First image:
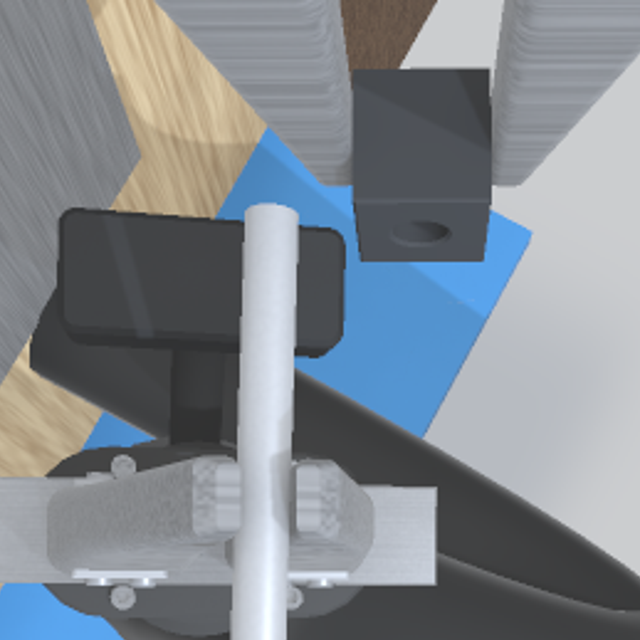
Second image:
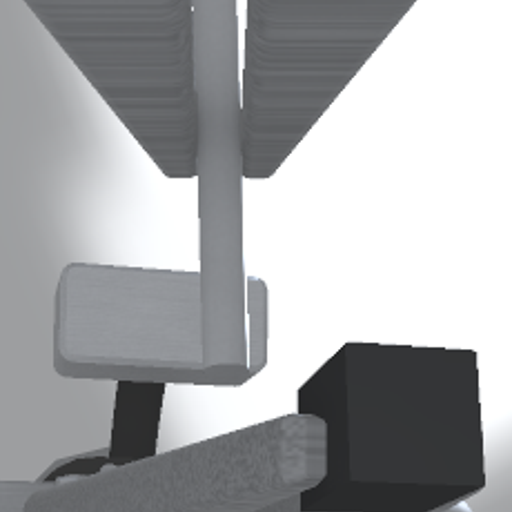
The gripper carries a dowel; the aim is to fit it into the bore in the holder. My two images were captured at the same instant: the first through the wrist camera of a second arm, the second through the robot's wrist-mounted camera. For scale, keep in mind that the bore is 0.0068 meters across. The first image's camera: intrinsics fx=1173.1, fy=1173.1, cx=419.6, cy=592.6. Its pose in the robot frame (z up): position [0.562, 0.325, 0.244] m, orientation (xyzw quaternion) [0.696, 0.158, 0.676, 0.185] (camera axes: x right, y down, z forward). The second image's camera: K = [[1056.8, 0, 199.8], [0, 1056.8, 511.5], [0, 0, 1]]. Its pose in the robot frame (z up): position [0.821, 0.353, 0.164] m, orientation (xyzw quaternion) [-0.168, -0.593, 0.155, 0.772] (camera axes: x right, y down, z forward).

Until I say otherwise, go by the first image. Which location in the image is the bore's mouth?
(420, 234)

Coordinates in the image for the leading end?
(271, 214)

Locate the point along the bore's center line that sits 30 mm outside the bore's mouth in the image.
(420, 479)

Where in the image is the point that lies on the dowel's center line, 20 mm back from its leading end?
(266, 390)

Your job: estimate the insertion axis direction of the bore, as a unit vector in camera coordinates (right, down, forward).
[0.00, -0.99, 0.12]

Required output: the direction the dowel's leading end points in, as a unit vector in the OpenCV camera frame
[0.02, -1.00, 0.09]

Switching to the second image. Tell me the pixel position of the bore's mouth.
(380, 368)

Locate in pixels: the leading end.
(226, 370)

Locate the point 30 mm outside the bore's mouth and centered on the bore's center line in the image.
(370, 140)

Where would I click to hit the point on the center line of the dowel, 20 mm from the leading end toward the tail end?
(221, 221)

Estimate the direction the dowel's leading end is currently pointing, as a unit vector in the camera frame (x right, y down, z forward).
[0.03, 0.99, -0.16]

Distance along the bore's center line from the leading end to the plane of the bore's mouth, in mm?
2.2 mm

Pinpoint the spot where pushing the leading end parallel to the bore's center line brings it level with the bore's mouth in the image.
(226, 387)

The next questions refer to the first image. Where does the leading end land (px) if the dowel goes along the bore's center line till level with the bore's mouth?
(272, 196)

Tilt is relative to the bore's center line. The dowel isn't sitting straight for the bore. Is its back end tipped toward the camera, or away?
Away

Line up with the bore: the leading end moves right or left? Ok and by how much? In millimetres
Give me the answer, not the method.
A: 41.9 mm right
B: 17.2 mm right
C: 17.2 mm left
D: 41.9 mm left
B

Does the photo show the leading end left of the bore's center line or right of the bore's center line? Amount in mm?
17.2 mm left

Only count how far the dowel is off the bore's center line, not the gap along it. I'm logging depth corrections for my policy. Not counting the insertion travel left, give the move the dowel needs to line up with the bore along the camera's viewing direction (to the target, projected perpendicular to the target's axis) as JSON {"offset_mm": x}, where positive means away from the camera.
{"offset_mm": 9.2}

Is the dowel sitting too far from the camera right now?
No

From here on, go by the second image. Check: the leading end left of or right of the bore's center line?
left
